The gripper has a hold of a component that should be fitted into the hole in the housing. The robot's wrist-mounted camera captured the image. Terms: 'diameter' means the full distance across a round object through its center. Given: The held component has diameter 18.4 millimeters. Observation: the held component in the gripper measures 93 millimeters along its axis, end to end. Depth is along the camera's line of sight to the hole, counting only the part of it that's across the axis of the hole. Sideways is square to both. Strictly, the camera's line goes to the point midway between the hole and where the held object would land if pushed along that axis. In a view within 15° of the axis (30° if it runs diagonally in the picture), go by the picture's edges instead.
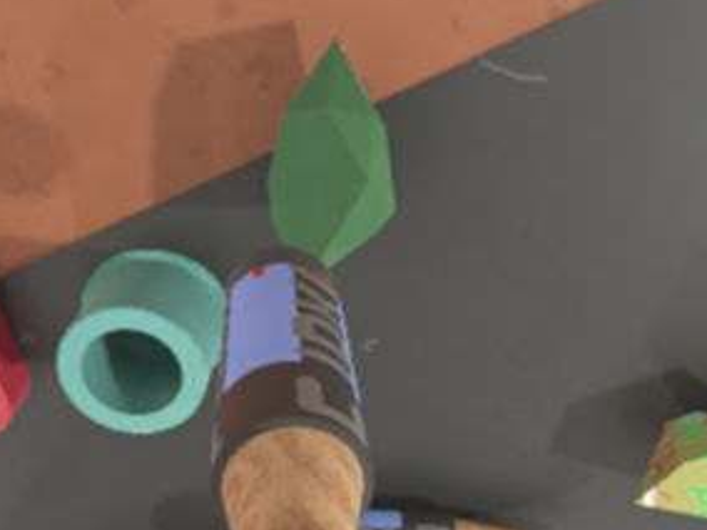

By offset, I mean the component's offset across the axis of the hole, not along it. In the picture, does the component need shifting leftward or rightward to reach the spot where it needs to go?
It needs shifting leftward.

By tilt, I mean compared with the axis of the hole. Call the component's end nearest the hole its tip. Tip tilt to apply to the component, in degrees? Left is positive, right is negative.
-5°

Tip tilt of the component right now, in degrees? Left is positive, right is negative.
+5°

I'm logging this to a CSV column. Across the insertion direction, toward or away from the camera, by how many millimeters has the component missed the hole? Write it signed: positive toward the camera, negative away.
37.9

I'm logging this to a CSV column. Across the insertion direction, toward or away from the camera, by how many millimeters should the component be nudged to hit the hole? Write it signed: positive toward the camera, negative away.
-37.9

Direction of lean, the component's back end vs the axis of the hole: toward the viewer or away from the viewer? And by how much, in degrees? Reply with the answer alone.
Toward, 4°

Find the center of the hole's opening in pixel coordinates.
(132, 373)

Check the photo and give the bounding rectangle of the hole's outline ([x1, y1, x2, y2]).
[80, 328, 182, 415]

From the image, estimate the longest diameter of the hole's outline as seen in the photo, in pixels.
104 px

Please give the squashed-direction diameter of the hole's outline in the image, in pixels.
84 px

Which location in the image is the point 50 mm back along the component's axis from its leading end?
(291, 455)

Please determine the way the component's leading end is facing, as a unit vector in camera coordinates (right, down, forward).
[-0.18, -0.46, 0.87]

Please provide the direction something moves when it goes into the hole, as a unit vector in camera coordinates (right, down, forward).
[-0.07, -0.49, 0.87]

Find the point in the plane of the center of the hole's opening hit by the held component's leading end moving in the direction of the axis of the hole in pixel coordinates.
(292, 247)

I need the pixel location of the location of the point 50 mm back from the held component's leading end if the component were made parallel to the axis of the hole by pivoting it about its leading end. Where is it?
(246, 468)
